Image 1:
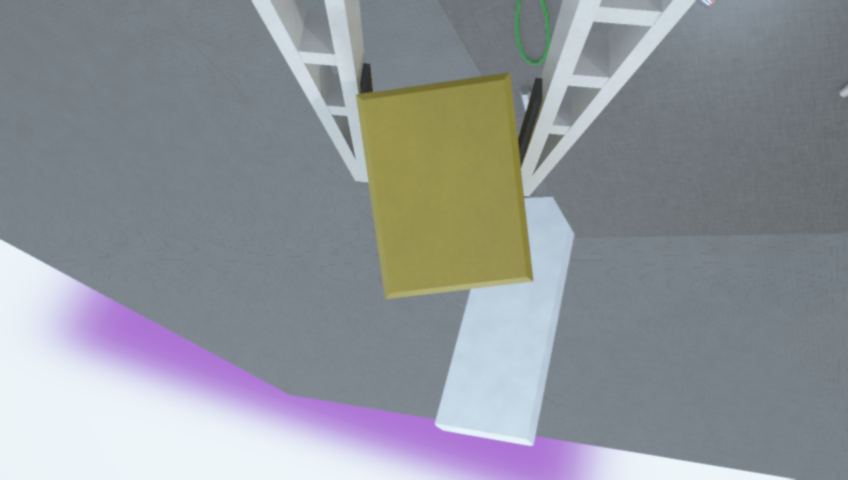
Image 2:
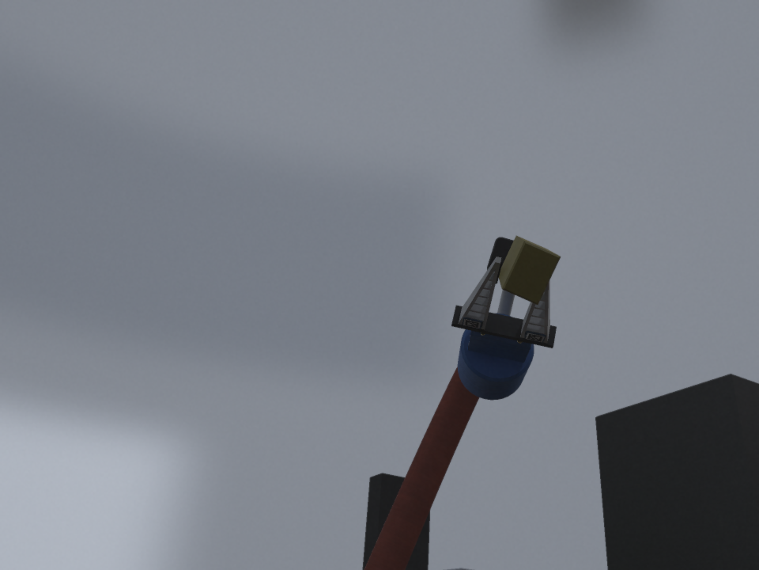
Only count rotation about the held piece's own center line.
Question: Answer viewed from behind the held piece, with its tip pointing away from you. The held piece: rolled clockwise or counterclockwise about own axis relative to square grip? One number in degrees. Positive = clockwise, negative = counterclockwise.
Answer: -13
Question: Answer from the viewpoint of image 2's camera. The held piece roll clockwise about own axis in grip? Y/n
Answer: Yes
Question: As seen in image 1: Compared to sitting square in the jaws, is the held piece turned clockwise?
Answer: No
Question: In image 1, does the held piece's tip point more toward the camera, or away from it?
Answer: Away
